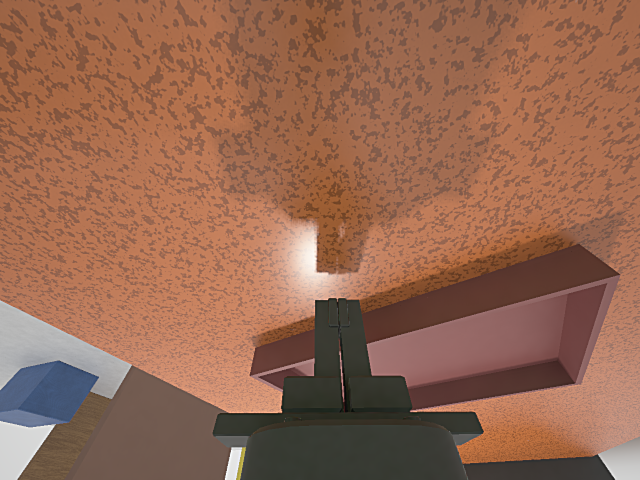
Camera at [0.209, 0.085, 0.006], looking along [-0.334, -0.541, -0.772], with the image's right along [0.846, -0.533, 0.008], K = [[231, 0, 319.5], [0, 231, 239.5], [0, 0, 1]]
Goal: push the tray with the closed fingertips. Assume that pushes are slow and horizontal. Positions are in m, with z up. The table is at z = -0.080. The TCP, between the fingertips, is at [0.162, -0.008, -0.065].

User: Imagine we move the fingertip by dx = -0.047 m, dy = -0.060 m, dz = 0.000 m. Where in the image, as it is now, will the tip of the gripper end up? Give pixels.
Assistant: [321, 366]

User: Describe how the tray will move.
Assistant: It slides, and turns counterclockwise by about 15° (seen from above).

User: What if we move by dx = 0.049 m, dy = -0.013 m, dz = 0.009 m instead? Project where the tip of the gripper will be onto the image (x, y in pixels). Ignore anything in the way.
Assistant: [446, 301]
